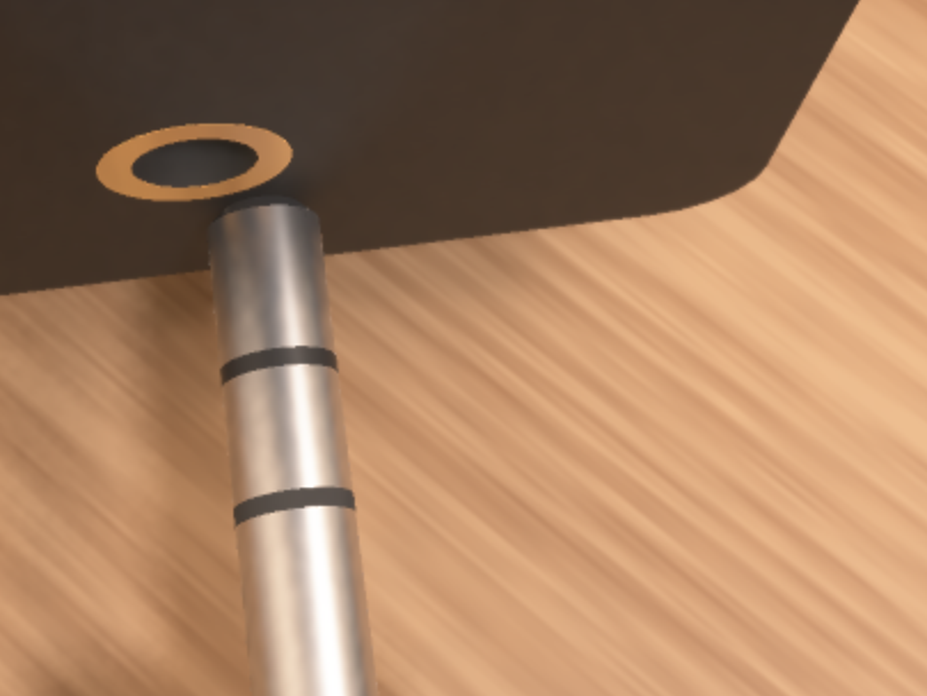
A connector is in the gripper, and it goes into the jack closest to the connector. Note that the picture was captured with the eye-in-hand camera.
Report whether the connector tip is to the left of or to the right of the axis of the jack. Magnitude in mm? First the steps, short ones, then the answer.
Tip at [261, 210], jack at [194, 163]
Gap along the axis ≈ 0.1 mm
Pushed straight in, it lands at [261, 207]
Its miss has a component of 61.2 px to the right
Scale that way ≈ 18.42 px/mm
Offset = 61.2 / 18.42 = 3.3 mm
=> 3.3 mm right
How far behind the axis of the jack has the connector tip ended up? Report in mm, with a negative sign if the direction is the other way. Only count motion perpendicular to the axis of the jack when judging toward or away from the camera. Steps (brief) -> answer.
Tip at [261, 210], jack at [194, 163]
Gap along the axis ≈ 0.1 mm
Pushed straight in, it lands at [261, 207]
Its miss has a component of 51.7 px away from the viewer
Scale that way ≈ 6.7 px/mm
Offset = 51.7 / 6.7 = 7.7 mm
=> 7.7
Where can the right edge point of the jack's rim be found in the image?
[258, 156]
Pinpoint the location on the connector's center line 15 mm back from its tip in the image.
[290, 473]
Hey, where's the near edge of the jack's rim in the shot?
[191, 138]
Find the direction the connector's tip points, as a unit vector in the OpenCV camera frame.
[-0.15, -0.89, 0.43]
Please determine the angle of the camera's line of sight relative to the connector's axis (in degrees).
69
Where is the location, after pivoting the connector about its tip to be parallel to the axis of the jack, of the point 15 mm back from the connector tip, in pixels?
[290, 473]
